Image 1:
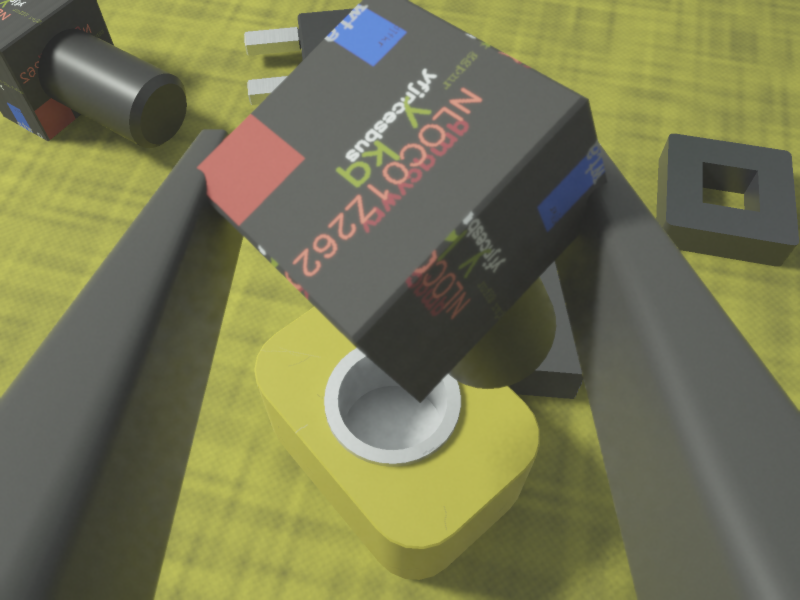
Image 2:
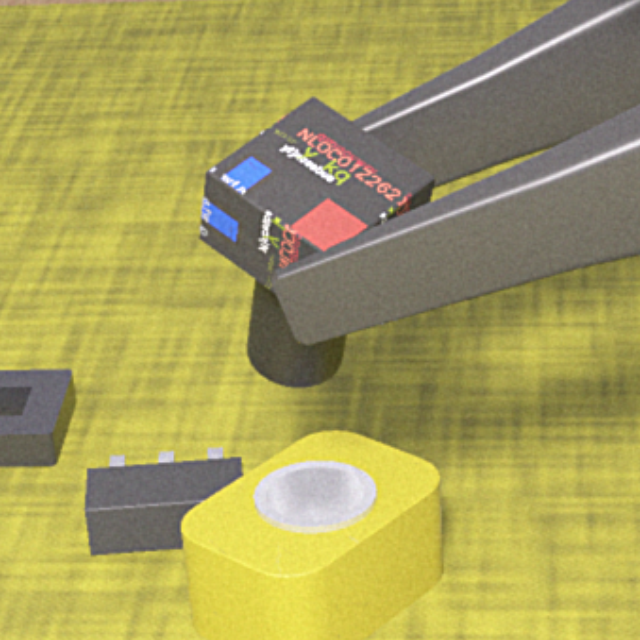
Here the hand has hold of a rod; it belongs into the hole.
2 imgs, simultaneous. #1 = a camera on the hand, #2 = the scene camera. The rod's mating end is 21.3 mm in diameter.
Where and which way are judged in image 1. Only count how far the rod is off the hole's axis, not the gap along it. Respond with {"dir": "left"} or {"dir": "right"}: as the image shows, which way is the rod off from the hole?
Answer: {"dir": "right"}
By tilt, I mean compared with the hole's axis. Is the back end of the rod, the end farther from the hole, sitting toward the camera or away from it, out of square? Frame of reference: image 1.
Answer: Toward the camera
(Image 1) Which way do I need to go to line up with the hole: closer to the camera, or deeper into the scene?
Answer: Closer to the camera.
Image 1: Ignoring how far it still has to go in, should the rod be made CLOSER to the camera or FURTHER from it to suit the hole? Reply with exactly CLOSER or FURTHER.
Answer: CLOSER
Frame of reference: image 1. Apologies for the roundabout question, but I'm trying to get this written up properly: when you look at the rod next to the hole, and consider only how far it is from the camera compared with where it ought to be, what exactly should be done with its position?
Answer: Move it closer to the camera
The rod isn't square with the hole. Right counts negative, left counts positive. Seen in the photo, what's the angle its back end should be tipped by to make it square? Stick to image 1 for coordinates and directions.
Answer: -20°
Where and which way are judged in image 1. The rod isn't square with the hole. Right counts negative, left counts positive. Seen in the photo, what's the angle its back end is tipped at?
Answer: 20°
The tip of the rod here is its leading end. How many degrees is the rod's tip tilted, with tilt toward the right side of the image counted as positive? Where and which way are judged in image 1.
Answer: 20°
